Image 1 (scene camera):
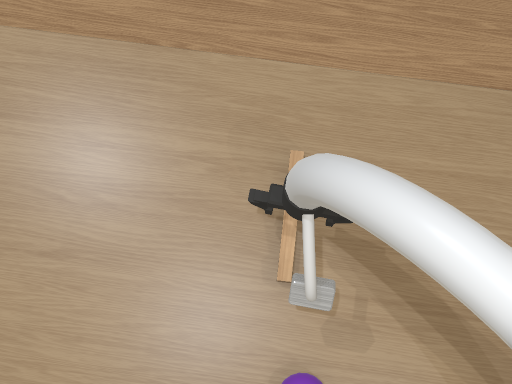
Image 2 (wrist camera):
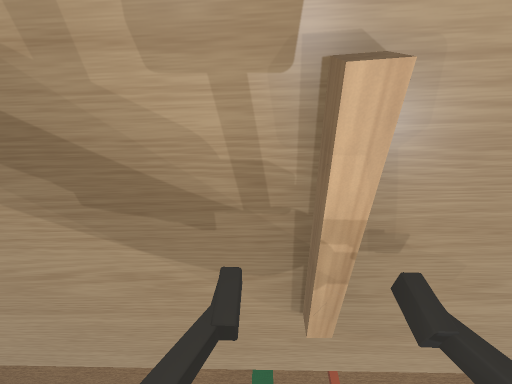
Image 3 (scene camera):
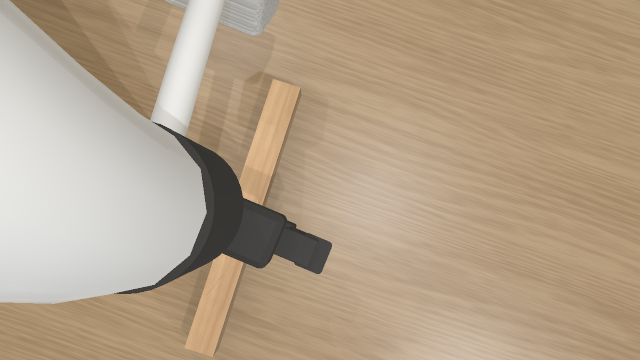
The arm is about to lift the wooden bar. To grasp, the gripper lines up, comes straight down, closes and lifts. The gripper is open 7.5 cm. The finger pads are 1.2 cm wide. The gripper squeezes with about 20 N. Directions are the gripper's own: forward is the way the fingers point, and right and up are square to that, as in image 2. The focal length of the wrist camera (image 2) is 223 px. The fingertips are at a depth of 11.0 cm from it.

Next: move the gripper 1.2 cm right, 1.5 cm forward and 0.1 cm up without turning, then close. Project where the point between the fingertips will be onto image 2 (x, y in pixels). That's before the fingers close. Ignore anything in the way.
[334, 252]

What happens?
It's held firmly, and lifts cleanly.

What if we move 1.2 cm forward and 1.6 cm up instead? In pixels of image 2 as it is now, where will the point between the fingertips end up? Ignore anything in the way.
[319, 237]

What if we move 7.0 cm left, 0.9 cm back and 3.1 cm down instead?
[183, 321]

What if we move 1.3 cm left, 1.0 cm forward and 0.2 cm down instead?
[288, 262]

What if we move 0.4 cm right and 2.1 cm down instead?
[318, 300]

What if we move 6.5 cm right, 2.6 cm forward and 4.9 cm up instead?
[468, 169]

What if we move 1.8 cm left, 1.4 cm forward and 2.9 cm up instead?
[283, 213]

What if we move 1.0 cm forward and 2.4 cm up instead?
[322, 228]
